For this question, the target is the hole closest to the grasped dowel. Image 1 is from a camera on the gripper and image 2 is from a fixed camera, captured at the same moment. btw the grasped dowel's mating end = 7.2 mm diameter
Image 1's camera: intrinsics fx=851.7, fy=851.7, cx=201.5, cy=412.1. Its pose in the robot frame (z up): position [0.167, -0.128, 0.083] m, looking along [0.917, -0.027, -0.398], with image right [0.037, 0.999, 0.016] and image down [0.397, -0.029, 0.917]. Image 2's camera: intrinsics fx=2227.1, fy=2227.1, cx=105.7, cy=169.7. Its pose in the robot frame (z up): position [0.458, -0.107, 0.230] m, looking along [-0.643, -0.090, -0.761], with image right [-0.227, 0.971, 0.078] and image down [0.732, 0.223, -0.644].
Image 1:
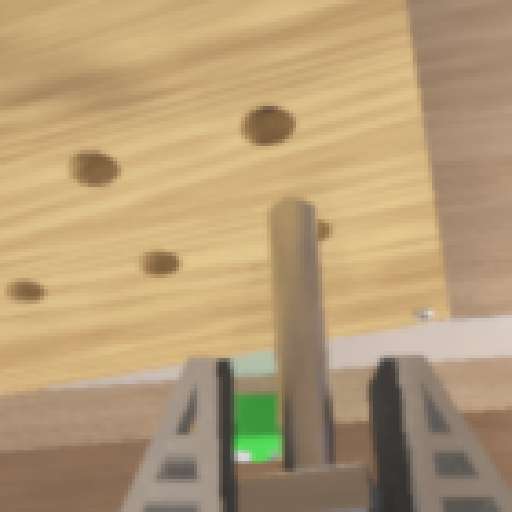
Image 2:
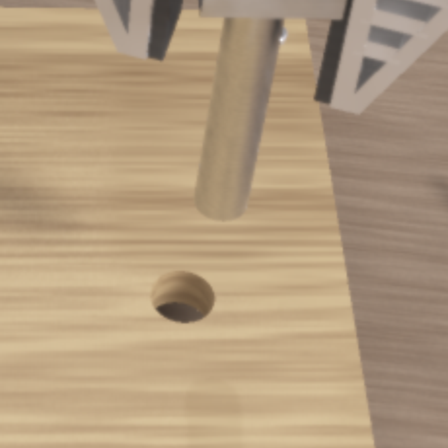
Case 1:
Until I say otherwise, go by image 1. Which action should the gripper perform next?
Shift the grasped dowel 3 mm left and 2 mm away from the camera. Then push it straight in.
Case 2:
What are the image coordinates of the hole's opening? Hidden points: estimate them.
[267, 126]
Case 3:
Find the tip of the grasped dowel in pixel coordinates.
[291, 210]
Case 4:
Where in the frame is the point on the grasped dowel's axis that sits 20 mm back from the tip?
[299, 331]
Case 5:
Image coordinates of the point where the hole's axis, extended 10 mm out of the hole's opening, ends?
[270, 177]
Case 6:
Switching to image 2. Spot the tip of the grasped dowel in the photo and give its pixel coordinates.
[220, 203]
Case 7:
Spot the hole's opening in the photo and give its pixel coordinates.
[182, 296]
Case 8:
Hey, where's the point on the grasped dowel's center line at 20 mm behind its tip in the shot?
[239, 101]
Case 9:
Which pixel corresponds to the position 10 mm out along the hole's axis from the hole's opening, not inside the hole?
[190, 251]
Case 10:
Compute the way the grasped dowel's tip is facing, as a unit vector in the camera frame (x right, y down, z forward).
[-0.08, 0.64, 0.76]
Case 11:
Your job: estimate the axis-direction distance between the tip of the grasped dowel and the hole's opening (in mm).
18
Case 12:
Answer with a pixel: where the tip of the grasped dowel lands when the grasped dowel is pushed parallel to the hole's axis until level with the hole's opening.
[204, 286]
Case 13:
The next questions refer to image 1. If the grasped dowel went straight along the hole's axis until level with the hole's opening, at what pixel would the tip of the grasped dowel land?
[284, 114]
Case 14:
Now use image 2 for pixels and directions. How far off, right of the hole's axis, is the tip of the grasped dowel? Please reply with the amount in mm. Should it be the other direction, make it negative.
3
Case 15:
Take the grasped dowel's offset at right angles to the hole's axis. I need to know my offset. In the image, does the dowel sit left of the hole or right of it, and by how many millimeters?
Right of it, 3 mm
